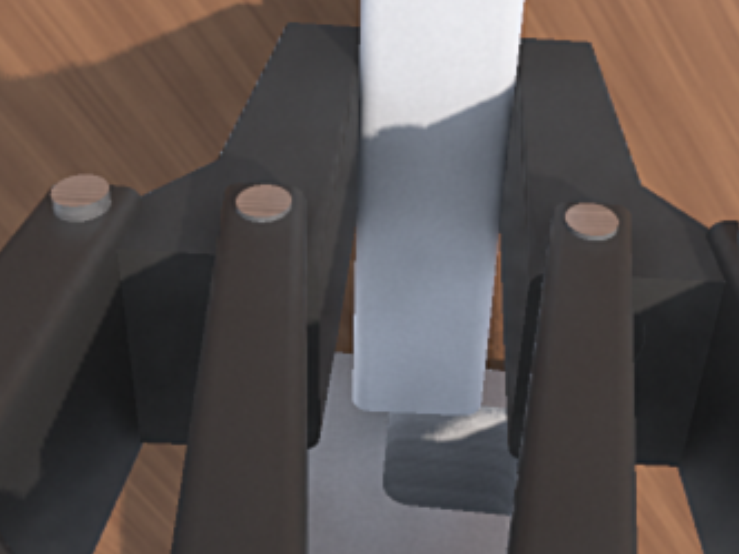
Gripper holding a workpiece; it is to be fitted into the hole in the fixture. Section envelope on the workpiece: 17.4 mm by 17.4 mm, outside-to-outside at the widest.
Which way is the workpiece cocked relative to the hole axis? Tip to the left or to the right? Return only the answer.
right
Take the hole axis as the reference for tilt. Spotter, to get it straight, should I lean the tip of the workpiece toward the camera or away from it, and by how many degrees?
Toward the camera, 7°
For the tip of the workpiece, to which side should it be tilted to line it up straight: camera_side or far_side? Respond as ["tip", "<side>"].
["tip", "camera_side"]
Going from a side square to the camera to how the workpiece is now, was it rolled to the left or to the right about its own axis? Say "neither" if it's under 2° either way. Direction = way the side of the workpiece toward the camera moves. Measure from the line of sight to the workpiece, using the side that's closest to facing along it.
neither
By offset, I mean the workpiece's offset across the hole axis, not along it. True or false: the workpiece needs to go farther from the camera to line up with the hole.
False
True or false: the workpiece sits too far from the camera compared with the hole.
True
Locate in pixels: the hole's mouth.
(459, 453)
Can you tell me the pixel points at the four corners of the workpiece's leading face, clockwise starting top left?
(367, 326), (475, 331), (476, 415), (356, 410)
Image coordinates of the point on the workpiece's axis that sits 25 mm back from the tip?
(428, 228)
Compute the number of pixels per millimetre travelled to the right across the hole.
7.5
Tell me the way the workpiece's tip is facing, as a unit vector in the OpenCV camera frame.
[-0.08, 0.87, 0.49]
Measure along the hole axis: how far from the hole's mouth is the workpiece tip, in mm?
4.2 mm
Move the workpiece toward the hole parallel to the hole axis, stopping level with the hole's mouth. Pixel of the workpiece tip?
(415, 392)
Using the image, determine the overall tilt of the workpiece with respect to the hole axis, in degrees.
8
